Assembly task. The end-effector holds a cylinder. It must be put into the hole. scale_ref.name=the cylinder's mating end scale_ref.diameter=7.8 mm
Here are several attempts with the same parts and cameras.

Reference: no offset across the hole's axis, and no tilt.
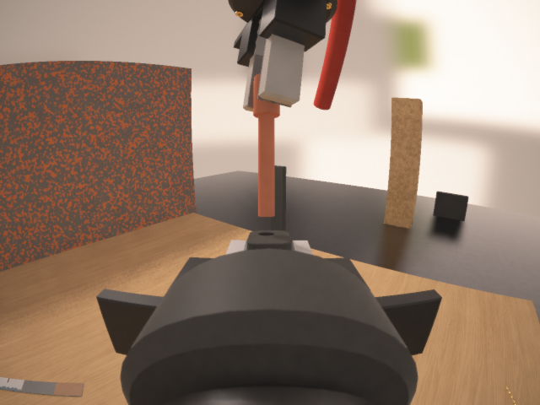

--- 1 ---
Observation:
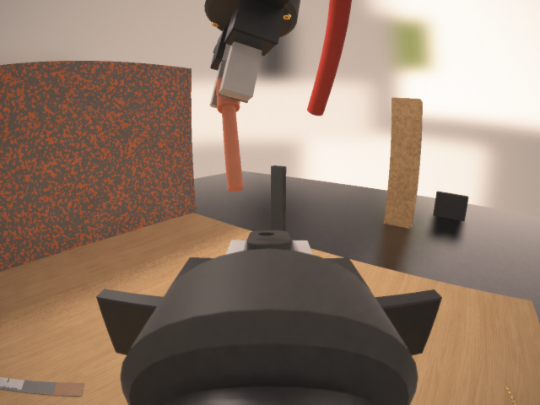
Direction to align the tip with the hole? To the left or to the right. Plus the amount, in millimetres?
Right, 14.6 mm
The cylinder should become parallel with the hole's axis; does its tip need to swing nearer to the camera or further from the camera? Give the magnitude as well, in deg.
Further, 20 degrees
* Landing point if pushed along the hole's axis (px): (236, 232)
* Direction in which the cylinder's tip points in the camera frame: [0.13, 0.96, -0.25]
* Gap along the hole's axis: 21.0 mm

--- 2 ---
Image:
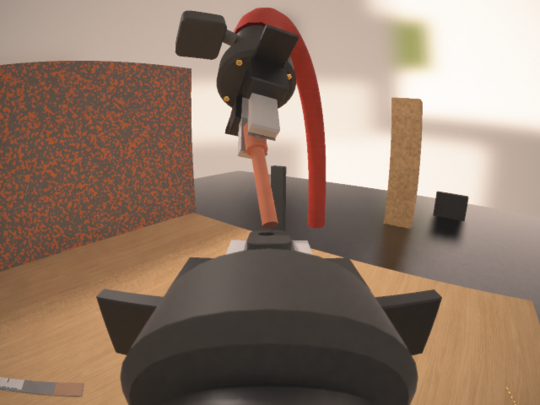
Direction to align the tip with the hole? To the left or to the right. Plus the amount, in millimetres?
Left, 1.9 mm
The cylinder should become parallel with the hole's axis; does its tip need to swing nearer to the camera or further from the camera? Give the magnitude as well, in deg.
Further, 33 degrees
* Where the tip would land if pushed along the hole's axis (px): (270, 232)
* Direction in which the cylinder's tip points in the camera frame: [0.16, 0.86, -0.48]
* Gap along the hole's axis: 3.5 mm

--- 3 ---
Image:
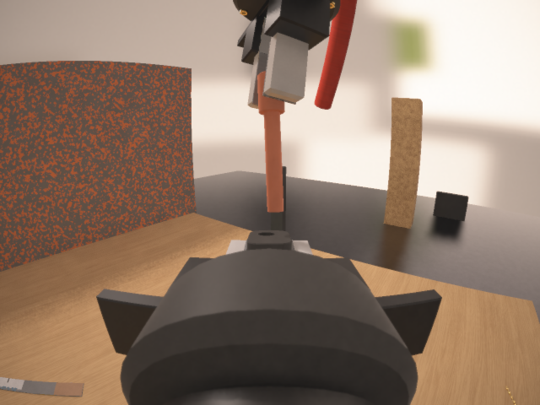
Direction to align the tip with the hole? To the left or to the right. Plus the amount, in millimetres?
Left, 4.4 mm
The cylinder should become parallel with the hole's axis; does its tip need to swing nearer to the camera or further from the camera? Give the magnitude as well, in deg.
Nearer, 1 degree
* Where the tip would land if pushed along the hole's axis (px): (275, 233)
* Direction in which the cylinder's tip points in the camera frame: [0.04, 0.99, 0.09]
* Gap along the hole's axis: 10.7 mm

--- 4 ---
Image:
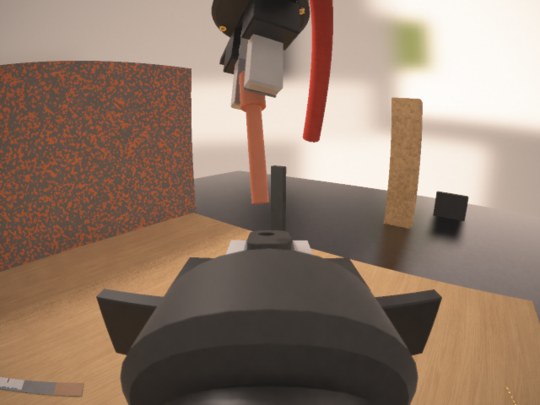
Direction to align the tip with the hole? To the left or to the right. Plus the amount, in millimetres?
Right, 2.7 mm
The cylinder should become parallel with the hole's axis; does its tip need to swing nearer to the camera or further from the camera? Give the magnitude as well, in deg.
Further, 10 degrees
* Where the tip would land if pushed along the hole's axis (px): (260, 235)
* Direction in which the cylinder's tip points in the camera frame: [0.08, 0.99, -0.10]
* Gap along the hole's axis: 15.0 mm

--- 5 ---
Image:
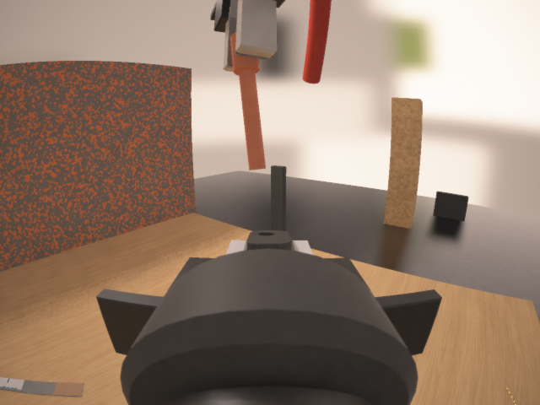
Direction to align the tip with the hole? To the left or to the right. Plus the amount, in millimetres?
Right, 4.1 mm
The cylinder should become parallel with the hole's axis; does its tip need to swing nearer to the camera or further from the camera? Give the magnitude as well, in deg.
Nearer, 3 degrees
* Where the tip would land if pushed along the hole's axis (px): (257, 234)
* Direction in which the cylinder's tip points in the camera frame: [0.11, 0.98, 0.13]
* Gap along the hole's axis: 30.3 mm

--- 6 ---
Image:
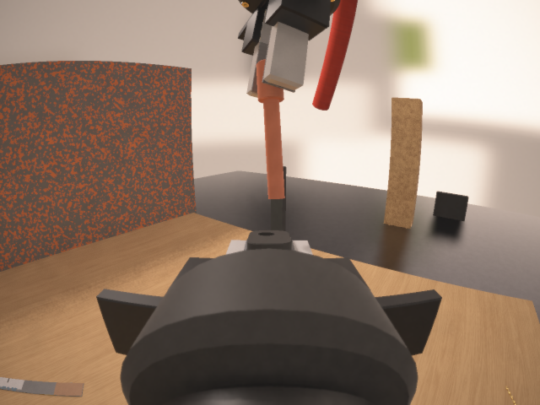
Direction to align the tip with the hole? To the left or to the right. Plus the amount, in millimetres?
Left, 4.8 mm
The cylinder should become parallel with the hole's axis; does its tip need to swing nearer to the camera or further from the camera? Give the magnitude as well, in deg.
Nearer, 1 degree
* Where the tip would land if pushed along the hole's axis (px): (276, 233)
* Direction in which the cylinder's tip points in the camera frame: [0.05, 0.99, 0.10]
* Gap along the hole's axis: 16.8 mm

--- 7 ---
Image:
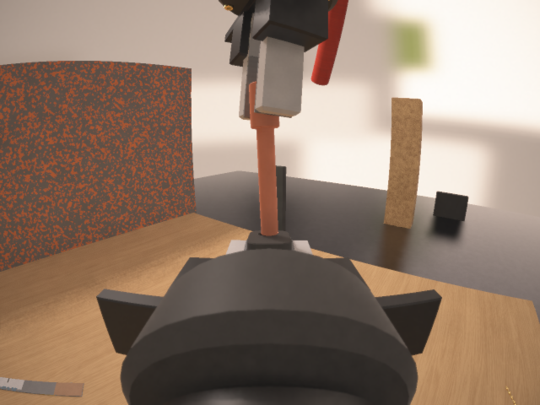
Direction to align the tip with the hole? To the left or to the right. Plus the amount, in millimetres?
Left, 1.6 mm
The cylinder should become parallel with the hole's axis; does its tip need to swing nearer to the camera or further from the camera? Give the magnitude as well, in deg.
Nearer, 6 degrees
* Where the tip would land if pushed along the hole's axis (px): (269, 235)
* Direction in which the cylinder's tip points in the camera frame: [0.04, 0.98, 0.19]
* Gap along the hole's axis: 1.3 mm
